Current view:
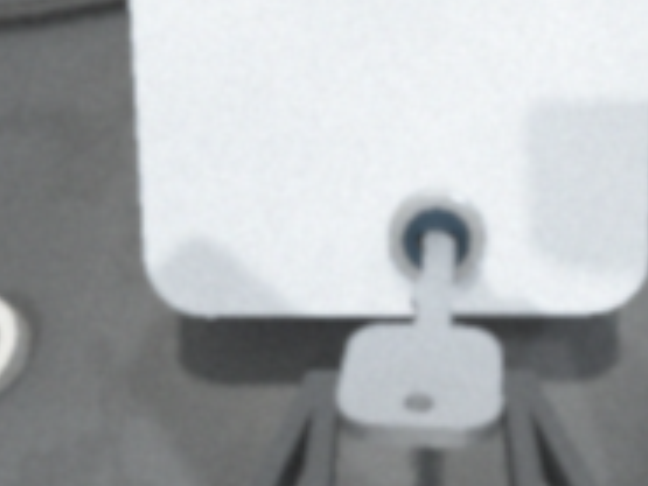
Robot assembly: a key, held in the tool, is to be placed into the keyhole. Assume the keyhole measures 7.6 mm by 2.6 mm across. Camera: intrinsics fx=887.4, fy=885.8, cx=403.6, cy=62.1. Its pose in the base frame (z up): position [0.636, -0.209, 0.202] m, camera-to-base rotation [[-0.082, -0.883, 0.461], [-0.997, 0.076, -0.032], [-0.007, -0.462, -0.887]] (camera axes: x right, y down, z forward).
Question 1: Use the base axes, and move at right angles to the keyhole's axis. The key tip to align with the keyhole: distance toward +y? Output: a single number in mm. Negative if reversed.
0
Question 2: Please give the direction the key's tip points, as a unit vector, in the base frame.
[0.69, -0.13, -0.71]
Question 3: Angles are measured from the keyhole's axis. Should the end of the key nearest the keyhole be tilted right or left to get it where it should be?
left
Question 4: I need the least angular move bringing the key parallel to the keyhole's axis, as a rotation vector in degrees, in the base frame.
[4, 9, 3]
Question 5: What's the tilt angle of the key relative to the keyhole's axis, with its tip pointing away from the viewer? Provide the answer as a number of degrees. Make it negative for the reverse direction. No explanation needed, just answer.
-8
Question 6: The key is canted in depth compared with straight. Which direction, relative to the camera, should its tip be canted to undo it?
Away from the camera
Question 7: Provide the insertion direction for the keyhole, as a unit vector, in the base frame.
[0.58, -0.04, -0.81]
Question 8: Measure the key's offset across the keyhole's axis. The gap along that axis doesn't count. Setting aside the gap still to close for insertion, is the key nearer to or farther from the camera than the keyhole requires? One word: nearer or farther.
nearer
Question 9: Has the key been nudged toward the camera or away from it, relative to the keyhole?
Toward it
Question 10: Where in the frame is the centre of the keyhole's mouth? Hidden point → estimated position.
(436, 240)
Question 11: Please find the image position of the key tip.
(435, 236)
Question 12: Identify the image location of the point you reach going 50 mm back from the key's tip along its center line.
(417, 422)
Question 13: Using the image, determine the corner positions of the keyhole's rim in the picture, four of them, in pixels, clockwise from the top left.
(416, 234), (457, 233), (457, 247), (416, 247)
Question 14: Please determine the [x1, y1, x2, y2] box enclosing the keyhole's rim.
[416, 233, 457, 247]
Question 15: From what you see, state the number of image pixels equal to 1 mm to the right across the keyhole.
5.4
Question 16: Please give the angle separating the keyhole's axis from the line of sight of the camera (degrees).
20 degrees
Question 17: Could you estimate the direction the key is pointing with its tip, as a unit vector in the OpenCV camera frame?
[0.08, -0.29, 0.95]
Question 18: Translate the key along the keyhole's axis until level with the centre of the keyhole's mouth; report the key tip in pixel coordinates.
(434, 233)
